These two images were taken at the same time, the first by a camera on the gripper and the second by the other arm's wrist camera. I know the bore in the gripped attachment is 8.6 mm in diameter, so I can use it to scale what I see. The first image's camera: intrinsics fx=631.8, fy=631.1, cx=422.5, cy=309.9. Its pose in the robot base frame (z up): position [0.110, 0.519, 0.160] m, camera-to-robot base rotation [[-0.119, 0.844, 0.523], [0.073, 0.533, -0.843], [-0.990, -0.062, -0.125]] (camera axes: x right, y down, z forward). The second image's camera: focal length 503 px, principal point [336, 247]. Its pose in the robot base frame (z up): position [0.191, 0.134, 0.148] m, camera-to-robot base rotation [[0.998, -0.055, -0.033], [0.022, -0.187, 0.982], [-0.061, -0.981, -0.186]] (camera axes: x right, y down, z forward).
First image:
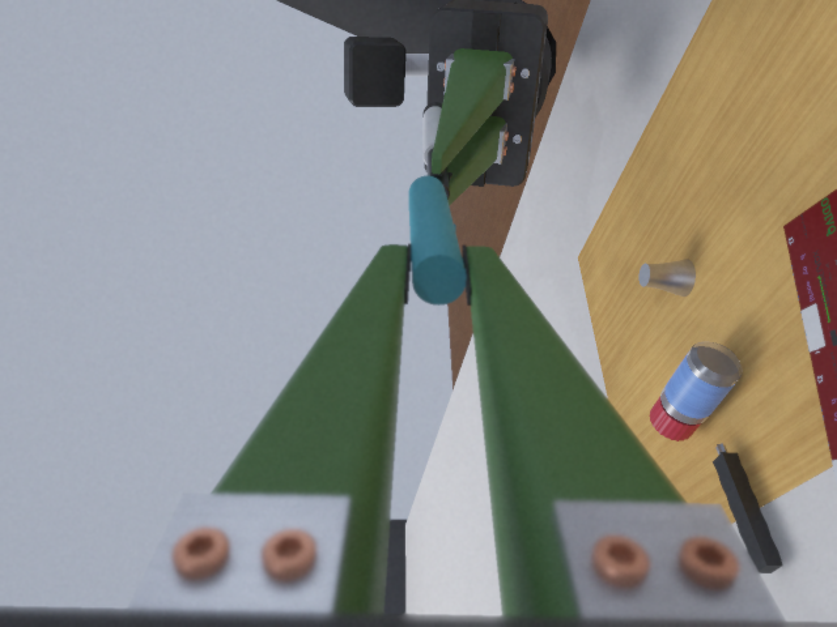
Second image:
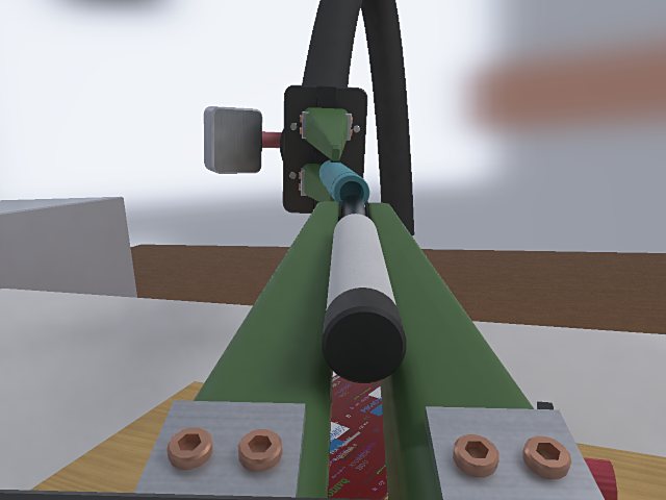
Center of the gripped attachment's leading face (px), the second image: [351, 193]
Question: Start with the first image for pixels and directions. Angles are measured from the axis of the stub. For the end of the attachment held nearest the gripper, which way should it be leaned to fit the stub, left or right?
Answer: left
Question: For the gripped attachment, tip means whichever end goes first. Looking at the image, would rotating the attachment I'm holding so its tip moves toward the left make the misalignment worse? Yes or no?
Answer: Yes
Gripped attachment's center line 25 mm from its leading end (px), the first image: [429, 214]
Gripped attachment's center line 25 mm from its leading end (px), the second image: [344, 185]
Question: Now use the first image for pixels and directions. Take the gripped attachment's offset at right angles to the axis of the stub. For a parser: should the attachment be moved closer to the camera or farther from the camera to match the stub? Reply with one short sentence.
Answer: It should be moved farther from the camera.
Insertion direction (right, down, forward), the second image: [-0.02, 0.26, -0.96]
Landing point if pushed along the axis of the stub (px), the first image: [426, 192]
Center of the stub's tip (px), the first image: [438, 194]
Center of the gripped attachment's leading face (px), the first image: [426, 193]
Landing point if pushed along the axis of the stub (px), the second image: [351, 193]
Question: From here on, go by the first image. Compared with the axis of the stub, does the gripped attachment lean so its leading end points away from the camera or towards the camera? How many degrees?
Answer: Away, 6 degrees
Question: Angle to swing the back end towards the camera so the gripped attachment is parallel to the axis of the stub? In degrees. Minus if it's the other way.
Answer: -6
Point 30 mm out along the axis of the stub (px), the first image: [440, 229]
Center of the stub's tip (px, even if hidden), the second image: [353, 205]
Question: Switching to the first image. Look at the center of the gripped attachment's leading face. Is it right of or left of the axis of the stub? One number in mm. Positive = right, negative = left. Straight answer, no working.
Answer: -4.1
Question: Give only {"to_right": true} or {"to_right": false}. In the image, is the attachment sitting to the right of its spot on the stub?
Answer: {"to_right": false}
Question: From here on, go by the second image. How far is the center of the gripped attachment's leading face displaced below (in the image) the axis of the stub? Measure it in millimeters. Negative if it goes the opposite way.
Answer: -4.2
